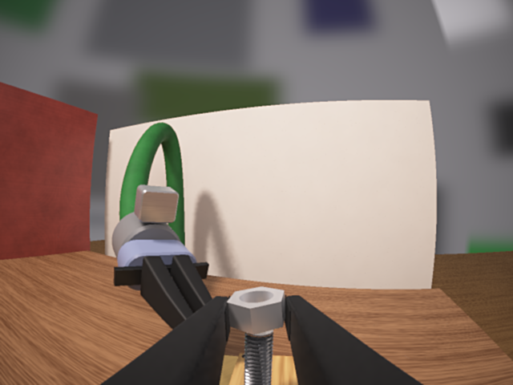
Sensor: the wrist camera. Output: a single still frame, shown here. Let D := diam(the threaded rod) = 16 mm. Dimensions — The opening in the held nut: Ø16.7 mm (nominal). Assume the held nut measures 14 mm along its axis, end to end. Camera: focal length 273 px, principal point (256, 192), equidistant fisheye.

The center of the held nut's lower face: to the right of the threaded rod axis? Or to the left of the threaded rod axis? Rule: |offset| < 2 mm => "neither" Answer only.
neither

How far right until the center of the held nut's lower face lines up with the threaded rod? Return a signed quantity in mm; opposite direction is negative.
0.3

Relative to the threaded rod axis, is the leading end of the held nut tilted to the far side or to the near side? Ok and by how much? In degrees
Far side, 2 degrees

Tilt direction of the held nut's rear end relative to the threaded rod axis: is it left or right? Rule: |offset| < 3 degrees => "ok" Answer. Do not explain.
Left

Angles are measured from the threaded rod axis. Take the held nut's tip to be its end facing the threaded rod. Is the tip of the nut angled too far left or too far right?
Too far right

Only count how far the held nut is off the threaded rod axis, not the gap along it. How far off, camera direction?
8.8 mm too close to the camera.

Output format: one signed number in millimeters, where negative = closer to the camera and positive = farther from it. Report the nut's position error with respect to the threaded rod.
-8.8

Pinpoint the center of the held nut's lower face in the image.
(258, 321)

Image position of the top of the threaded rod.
(259, 329)

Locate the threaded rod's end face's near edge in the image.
(259, 335)

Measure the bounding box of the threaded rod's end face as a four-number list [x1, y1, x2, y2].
[245, 324, 272, 335]

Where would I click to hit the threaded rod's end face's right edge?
(272, 329)

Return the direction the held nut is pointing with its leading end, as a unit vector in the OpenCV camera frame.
[0.09, 1.00, -0.02]

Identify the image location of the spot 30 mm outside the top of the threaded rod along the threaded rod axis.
(260, 277)

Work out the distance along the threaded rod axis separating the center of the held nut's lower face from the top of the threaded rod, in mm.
9.1 mm

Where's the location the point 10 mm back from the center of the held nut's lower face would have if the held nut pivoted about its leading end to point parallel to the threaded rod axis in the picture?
(259, 302)

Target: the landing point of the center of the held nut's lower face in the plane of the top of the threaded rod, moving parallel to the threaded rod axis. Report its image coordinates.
(258, 336)
